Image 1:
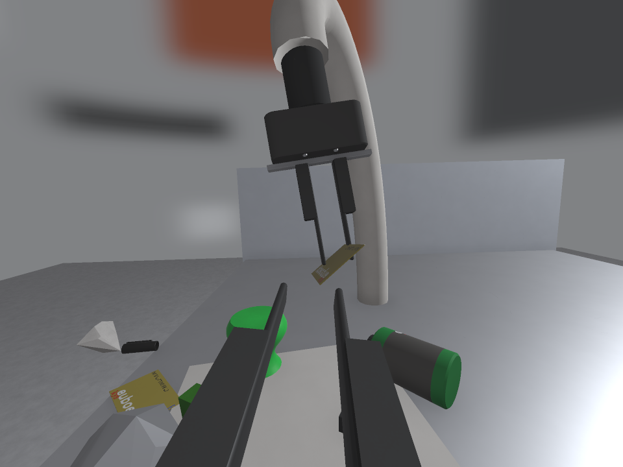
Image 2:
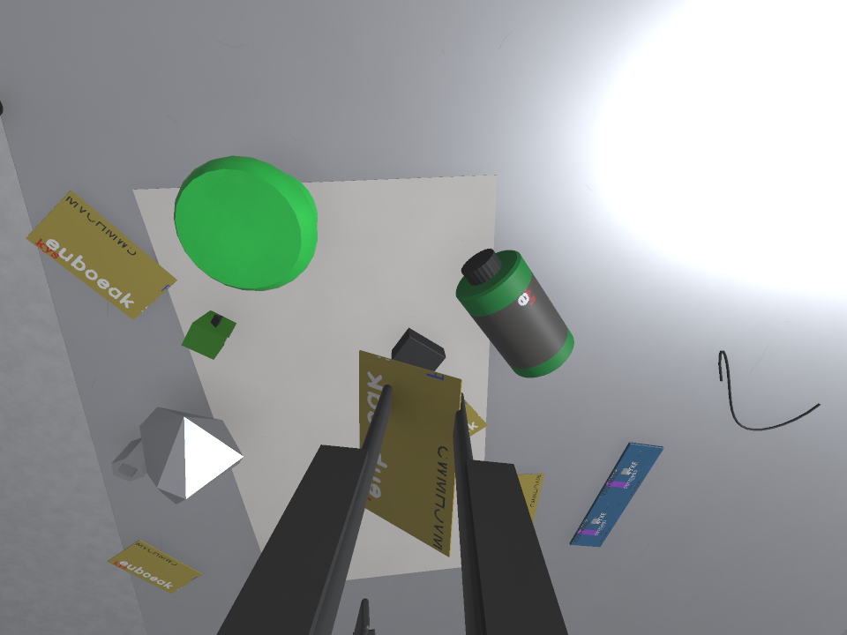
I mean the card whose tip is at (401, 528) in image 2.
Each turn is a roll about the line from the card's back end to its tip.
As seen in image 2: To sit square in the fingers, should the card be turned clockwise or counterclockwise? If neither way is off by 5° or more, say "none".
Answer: Counterclockwise
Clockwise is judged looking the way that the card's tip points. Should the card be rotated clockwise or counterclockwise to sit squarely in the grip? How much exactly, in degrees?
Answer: 31° counterclockwise
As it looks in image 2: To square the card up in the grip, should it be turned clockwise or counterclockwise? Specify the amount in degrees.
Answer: 31° counterclockwise
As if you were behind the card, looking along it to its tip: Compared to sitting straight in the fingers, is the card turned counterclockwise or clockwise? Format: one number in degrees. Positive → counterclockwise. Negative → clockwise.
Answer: -31
